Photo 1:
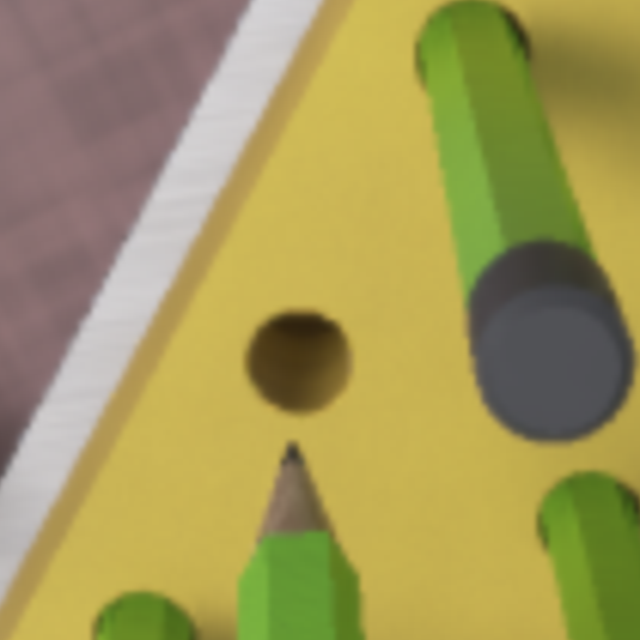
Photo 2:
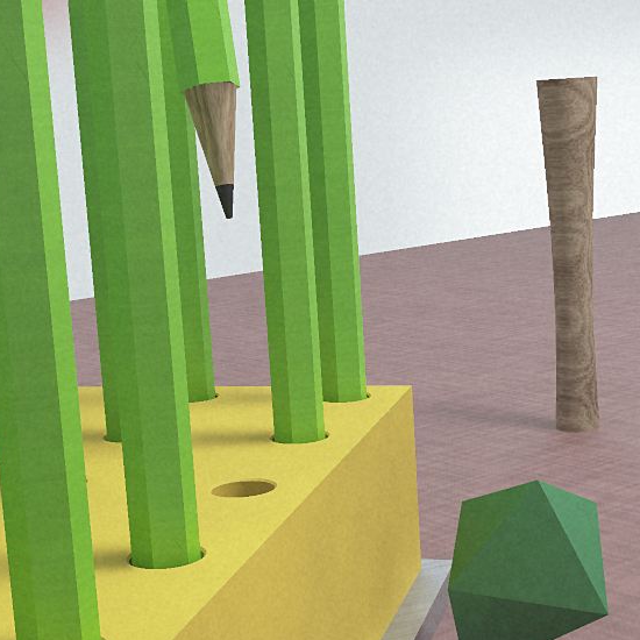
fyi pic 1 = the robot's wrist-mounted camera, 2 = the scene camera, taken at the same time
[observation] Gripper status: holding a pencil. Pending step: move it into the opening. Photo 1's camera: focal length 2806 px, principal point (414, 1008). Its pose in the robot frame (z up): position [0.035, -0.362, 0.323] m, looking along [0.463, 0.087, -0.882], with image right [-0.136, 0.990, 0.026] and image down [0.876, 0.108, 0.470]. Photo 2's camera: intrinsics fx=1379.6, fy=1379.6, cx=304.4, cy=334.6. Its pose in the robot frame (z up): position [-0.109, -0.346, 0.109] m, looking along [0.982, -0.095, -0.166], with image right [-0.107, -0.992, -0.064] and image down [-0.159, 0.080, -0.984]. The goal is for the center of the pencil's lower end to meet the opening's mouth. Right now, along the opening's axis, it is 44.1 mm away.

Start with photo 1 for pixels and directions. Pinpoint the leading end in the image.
(292, 445)
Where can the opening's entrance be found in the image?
(300, 362)
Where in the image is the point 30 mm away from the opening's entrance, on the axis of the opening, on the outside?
(297, 451)
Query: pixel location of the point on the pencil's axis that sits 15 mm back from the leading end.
(297, 542)
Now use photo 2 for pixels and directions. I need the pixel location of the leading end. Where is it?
(229, 218)
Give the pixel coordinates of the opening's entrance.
(242, 487)
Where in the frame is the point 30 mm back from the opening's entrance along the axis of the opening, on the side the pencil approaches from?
(229, 305)
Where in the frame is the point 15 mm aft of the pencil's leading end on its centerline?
(215, 123)
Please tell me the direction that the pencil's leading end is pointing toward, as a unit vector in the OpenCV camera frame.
[0.15, 0.99, -0.06]
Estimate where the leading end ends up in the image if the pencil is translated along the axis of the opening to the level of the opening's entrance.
(249, 494)
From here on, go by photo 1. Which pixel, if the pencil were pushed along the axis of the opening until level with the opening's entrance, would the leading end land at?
(298, 315)
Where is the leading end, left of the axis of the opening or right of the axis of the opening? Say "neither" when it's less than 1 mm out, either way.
neither
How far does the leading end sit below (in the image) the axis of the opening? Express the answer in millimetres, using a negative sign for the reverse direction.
-5
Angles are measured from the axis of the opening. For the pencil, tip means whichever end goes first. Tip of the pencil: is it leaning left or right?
Left.
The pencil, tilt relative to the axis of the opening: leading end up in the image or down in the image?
up
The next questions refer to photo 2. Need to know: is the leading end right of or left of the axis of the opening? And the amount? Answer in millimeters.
1 mm right
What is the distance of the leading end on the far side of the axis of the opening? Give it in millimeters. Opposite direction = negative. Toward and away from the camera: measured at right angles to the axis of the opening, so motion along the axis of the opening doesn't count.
-5
